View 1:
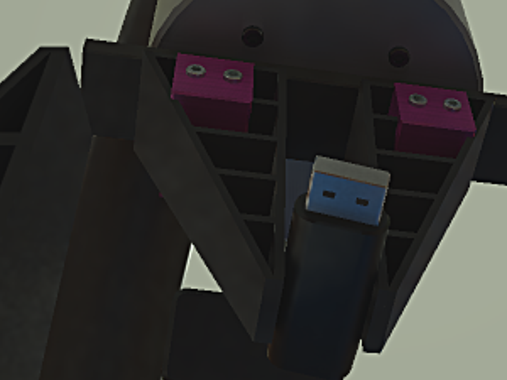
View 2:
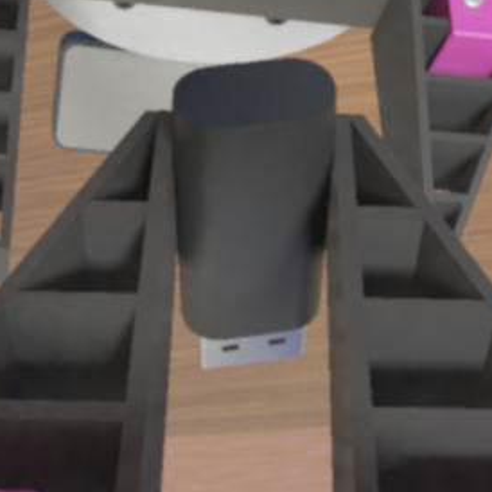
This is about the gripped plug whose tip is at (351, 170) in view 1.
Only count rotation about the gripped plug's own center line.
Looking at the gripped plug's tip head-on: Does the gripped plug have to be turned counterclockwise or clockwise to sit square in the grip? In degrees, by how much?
counterclockwise, 11 degrees
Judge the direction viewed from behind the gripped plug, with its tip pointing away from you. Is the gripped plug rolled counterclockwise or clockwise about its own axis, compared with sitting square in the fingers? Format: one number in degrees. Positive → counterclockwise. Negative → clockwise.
11
